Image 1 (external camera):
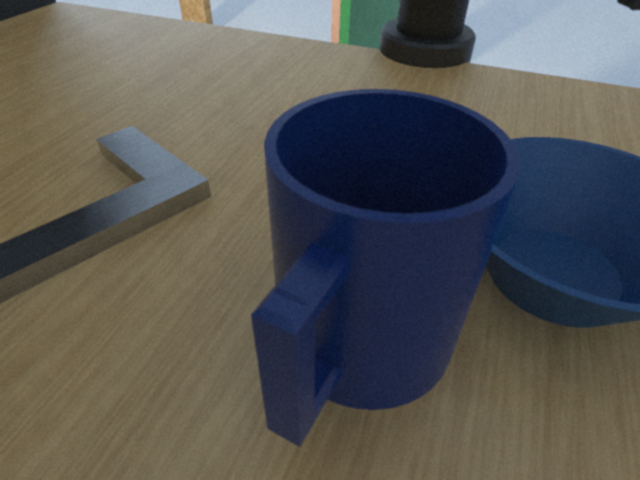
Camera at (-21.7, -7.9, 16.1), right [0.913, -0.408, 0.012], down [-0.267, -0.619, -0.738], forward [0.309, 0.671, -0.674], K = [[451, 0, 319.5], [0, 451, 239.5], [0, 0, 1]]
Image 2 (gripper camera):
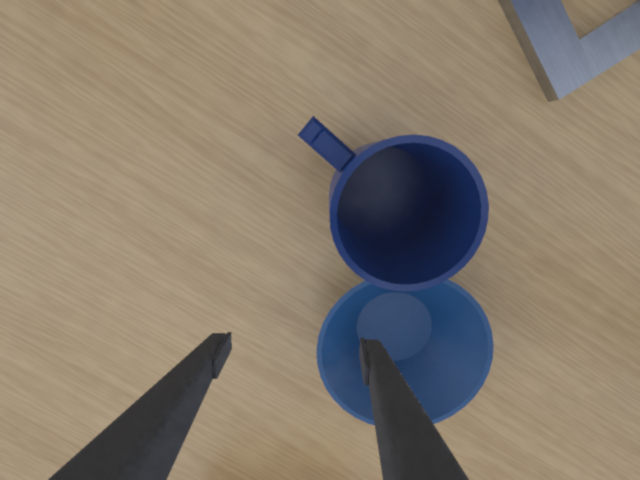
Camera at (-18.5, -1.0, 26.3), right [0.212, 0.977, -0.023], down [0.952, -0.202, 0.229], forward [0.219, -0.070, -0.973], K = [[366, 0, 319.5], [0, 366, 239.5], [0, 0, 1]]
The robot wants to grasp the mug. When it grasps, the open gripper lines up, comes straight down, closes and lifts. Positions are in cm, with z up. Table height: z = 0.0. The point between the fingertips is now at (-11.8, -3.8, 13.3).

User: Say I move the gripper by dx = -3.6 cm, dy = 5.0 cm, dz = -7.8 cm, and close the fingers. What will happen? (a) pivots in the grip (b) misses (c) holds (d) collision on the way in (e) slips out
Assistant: d

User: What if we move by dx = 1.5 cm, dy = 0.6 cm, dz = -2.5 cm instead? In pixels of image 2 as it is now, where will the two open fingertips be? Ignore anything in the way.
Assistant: (266, 340) and (374, 344)

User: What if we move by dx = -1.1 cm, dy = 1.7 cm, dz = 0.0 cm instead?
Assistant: (266, 306) and (397, 311)

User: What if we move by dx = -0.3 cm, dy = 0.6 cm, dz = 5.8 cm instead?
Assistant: (188, 447) and (401, 457)

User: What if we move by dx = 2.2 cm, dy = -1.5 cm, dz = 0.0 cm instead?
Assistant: (211, 396) and (333, 401)

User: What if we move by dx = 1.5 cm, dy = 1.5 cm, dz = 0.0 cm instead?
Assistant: (277, 368) and (403, 374)

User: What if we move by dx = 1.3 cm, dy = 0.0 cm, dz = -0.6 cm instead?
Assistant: (243, 361) and (364, 366)

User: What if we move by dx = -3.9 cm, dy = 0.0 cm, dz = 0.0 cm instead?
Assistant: (204, 246) and (339, 252)

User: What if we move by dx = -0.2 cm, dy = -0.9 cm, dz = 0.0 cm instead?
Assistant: (207, 339) and (334, 345)
